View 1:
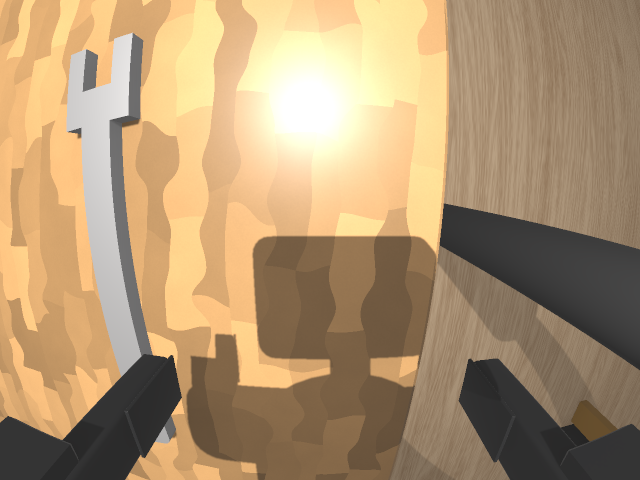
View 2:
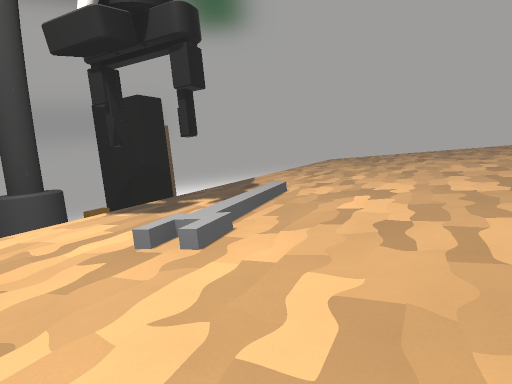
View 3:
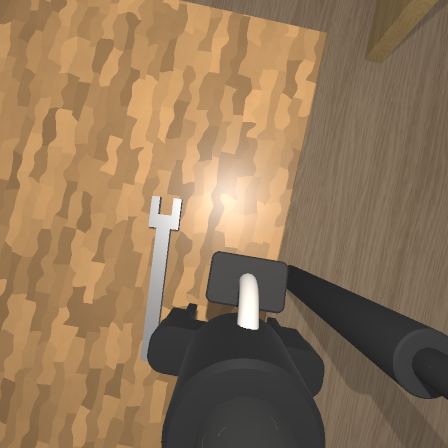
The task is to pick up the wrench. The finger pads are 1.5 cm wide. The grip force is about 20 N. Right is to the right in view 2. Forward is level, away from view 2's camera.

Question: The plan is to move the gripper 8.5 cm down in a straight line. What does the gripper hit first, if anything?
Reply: The table
